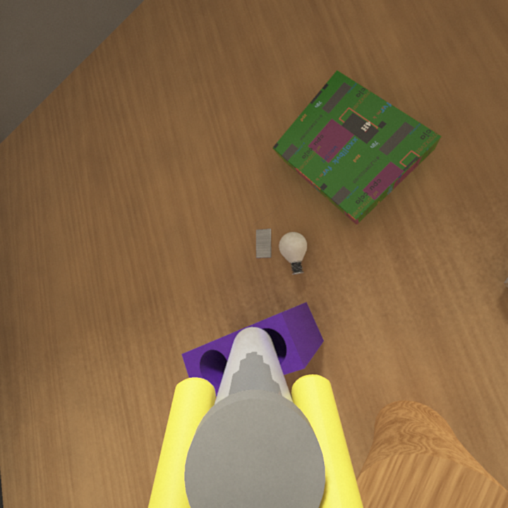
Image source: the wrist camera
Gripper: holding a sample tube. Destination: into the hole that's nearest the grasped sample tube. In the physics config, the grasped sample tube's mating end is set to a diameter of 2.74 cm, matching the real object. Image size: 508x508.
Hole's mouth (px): x=268, y=347
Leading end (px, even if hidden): x=252, y=347
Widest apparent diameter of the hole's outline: 41 px
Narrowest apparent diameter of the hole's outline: 35 px
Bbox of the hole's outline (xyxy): [250, 328, 286, 367]
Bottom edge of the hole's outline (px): x=268, y=367
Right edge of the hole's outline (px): x=286, y=349
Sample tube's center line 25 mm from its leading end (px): x=253, y=357
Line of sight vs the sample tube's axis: 13.6 degrees
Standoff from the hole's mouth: 13.3 mm
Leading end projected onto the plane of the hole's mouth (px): x=260, y=342

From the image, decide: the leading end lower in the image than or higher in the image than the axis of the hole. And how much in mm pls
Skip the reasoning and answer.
3.0 mm higher

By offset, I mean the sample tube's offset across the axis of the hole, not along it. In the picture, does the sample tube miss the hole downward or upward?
It misses upward in the picture.

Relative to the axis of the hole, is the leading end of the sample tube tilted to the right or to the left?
Left

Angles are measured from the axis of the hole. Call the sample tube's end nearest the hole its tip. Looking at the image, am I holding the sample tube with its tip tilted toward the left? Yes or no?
Yes

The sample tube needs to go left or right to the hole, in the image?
Right

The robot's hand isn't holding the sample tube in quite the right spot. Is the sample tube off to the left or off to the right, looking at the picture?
It's off to the left.
